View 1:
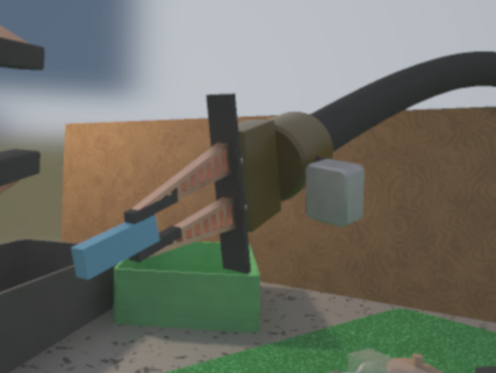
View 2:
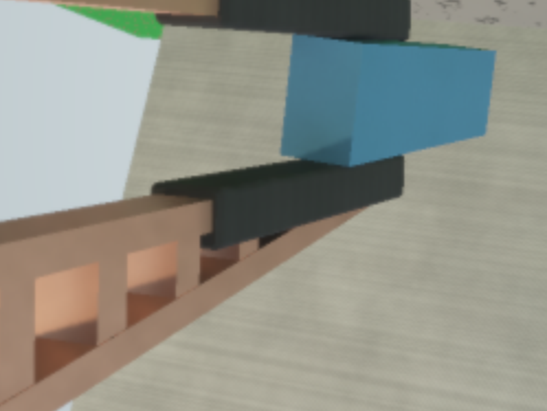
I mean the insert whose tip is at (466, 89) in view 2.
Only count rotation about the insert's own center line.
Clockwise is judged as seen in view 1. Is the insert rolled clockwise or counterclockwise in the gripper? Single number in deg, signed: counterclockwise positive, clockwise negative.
5
